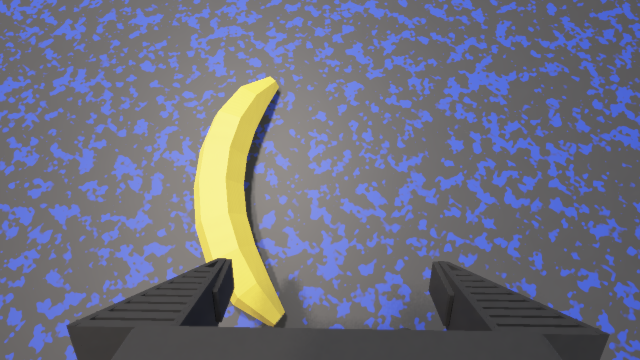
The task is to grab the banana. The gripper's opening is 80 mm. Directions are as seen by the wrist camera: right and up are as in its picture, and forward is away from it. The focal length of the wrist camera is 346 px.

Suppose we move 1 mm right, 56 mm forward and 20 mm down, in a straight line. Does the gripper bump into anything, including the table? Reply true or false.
true
